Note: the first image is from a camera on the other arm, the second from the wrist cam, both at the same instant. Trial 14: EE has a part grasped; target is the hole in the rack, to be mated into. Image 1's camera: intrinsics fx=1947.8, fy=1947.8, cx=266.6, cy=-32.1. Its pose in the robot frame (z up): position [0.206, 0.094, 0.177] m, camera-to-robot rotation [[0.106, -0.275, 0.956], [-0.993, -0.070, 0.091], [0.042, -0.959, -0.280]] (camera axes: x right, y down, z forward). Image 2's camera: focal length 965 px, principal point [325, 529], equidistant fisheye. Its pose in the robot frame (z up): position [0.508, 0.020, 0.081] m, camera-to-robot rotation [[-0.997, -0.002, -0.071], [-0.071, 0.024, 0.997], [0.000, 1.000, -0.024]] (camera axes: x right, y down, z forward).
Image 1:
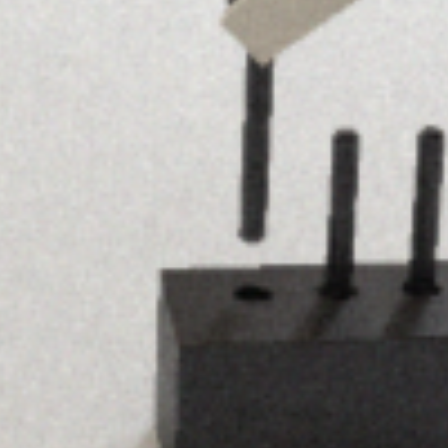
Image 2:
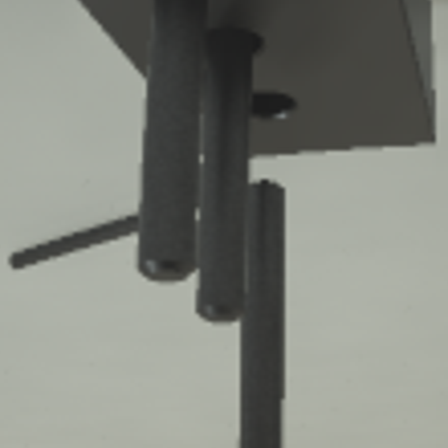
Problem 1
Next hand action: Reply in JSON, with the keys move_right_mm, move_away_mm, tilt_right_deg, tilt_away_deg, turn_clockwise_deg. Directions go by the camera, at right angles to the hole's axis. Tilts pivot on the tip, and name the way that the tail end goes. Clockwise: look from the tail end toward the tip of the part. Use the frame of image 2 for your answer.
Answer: {"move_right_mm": 0.0, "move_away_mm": -0.6, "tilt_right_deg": 0, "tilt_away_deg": 0, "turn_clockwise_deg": 0}
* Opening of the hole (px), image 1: [253, 293]
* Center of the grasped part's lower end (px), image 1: [252, 239]
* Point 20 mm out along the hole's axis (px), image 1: [258, 184]
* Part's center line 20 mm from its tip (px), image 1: [257, 128]
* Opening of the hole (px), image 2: [265, 105]
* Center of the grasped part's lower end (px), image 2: [264, 185]
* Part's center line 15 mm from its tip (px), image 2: [262, 313]
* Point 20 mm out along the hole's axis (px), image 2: [263, 269]
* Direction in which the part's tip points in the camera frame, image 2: [0.00, -1.00, 0.02]
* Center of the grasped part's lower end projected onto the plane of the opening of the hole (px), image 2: [266, 108]
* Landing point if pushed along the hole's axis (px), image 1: [249, 292]
